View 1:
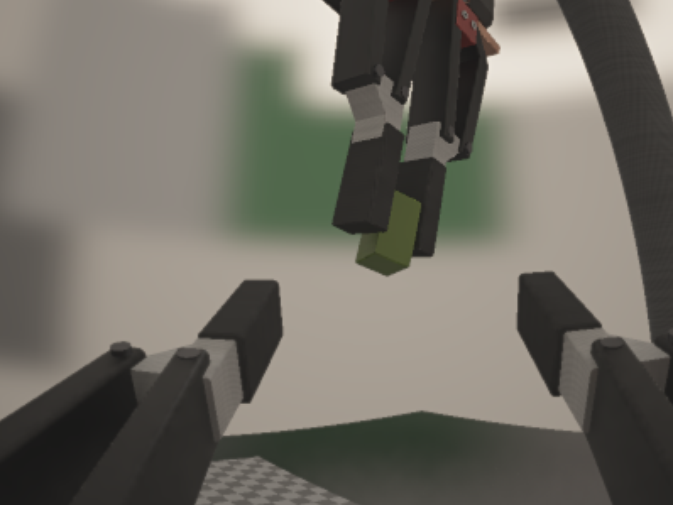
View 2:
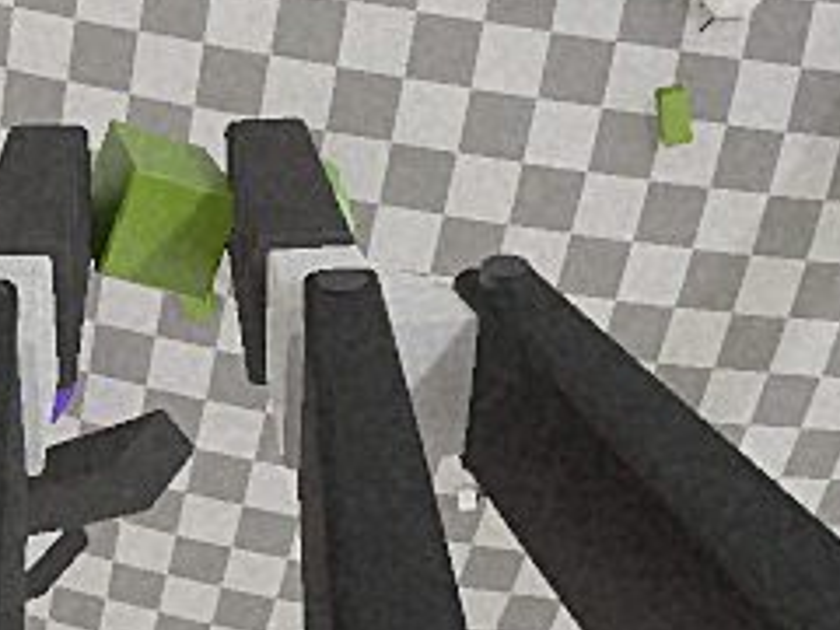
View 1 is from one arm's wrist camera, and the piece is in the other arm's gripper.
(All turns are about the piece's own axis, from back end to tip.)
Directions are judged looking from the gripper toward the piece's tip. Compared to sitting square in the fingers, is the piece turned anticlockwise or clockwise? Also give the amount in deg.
Clockwise, 21 degrees
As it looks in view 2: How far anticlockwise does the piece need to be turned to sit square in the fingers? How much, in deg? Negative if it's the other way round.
21
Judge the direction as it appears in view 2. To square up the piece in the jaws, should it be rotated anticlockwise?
Yes
